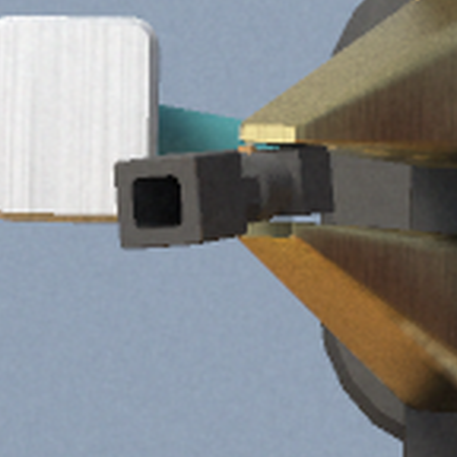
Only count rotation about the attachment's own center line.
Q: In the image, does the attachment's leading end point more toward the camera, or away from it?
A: Toward
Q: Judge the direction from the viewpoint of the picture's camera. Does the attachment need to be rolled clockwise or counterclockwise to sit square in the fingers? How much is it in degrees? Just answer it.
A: Clockwise, 6°
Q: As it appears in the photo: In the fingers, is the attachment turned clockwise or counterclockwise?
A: Counterclockwise
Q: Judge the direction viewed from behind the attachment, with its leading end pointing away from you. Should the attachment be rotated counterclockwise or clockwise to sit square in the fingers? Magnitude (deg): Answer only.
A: Counterclockwise, 6°
